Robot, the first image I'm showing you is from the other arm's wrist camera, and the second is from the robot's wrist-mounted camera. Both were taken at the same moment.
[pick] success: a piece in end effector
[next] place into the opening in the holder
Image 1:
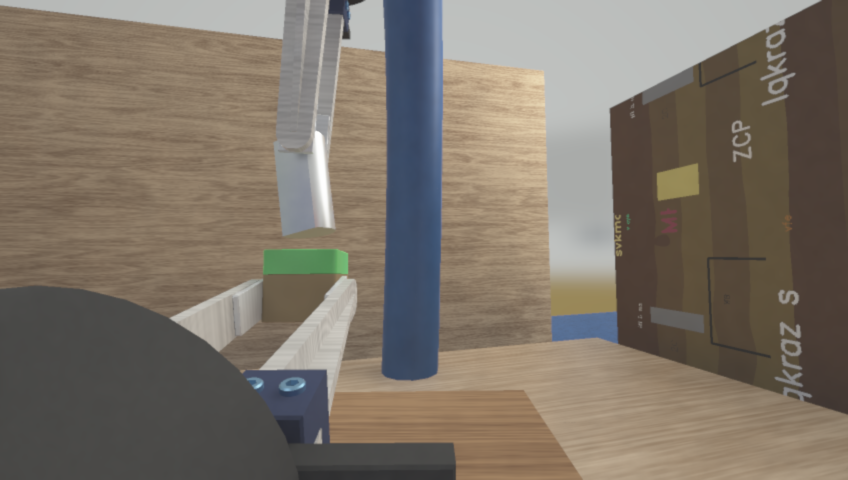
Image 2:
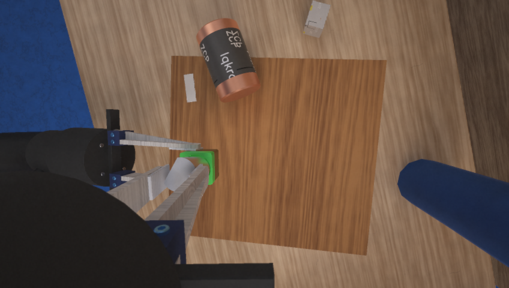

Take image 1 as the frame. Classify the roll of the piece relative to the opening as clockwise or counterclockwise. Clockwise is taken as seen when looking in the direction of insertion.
Clockwise
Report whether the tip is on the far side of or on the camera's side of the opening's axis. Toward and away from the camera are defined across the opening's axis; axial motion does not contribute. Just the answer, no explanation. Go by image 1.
Far side
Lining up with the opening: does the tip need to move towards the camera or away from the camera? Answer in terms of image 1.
Towards
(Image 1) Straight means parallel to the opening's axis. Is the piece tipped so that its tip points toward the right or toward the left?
Its tip points toward the right.
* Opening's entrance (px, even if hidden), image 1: (309, 251)
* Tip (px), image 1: (309, 233)
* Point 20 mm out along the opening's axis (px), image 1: (310, 210)
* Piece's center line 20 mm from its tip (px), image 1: (305, 194)
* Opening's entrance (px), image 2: (196, 168)
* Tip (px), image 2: (196, 169)
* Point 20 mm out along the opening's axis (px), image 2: (189, 173)
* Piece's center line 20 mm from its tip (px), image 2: (190, 171)
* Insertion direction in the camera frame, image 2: [0.05, -0.09, 0.99]
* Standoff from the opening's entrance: 9.4 mm
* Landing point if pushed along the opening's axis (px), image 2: (199, 167)
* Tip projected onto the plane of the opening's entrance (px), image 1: (309, 252)
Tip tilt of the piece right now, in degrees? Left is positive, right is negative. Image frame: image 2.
+3°
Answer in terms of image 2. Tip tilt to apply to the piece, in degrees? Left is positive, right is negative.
-3°
